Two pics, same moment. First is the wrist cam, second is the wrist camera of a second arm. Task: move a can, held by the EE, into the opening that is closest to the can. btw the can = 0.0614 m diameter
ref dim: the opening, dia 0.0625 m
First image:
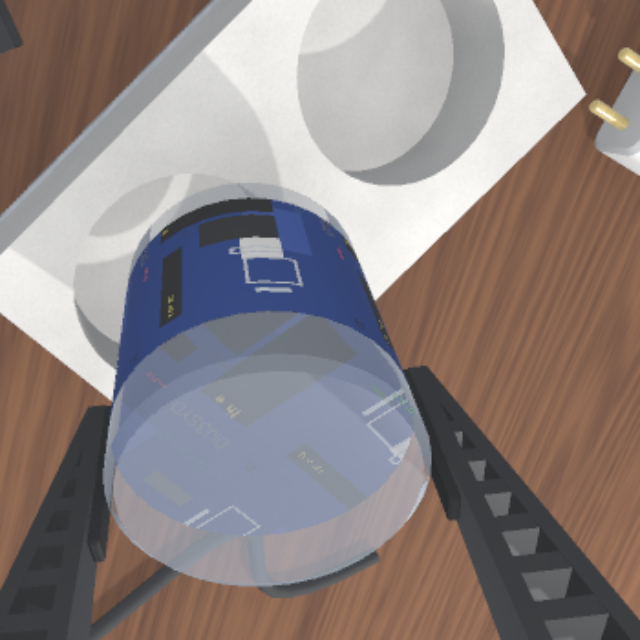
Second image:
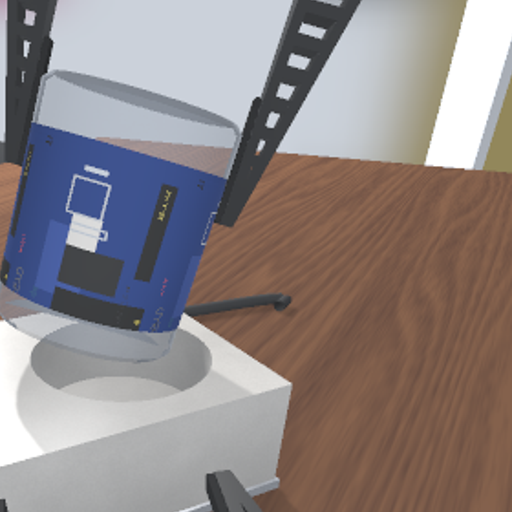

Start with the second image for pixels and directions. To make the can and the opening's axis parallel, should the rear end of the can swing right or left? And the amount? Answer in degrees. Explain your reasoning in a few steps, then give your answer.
Leading end at (81, 328)
50 mm back along its center line: (123, 176)
If it were straight, that would be at (78, 174)
The difference has a component of 44.9 px right
At about 3.3 px/mm, that's 44.9 / 3.3 = 13.6 mm
Its rear end leans asin(13.6 / 50) = 16° that way, so its leading end points left
So: Left, 16°
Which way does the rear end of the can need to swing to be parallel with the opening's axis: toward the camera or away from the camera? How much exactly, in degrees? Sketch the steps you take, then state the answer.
If it were straight, the can would be seen about 65° from end-on
It's seen about 75° from end-on
Its rear end leans 75 - 65 = 10° away from the camera, so its leading end points toward the camera
So: Toward, 10°
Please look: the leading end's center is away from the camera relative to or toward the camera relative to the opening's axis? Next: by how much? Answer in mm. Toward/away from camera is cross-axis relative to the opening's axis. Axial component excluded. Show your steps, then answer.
The second image: leading end at (81, 328), opening at (120, 354)
The first image: leading end at (243, 285), opening at (188, 286)
Let g be the gap along the axis, d the offset away from the second image's camera, and s the offset to the right in the second image
s ≈ -13.3 mm
In the second image it looks 8.7 mm out along the axis: 0.89 g + 0.46 d + 0.02 s = 8.7
In the first image it looks 8.2 mm out along the axis: 0.38 g + 0.89 d - 0.25 s = 8.2
Solving: g = 9.3 mm, d = 1.5 mm
So: Away, 1.5 mm
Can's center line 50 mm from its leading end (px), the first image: (259, 411)
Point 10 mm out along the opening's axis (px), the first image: (196, 298)
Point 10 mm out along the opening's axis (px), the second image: (121, 328)
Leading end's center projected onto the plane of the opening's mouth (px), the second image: (82, 353)
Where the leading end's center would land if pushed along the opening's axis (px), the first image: (234, 274)
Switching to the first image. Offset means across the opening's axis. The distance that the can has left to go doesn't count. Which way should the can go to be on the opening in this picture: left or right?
left
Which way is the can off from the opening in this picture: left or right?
right
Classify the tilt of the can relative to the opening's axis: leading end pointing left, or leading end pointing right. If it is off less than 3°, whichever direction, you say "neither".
Right
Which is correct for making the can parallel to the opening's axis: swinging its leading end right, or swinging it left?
Left
